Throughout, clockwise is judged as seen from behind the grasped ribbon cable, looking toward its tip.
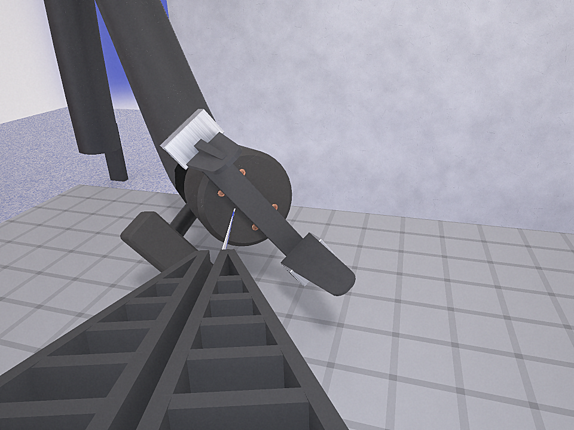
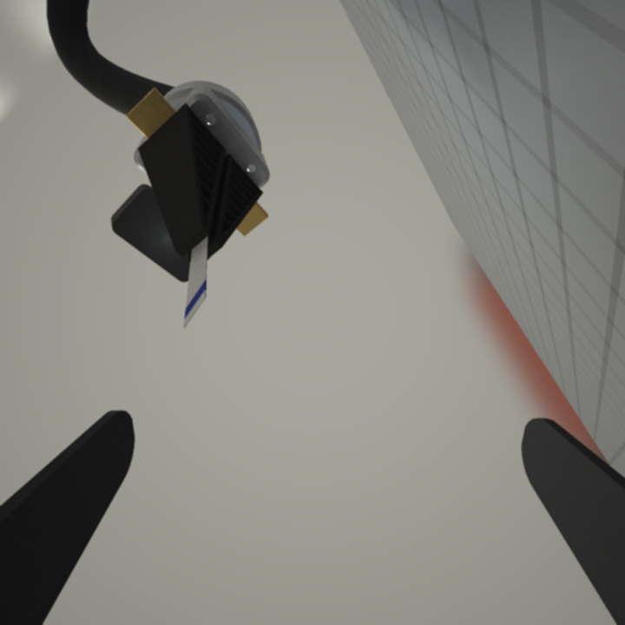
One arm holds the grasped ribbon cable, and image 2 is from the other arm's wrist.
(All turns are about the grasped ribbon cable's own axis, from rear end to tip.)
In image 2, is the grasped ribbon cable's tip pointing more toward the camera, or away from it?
toward
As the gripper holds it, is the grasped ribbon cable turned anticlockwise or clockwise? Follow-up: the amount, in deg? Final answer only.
clockwise, 16 deg
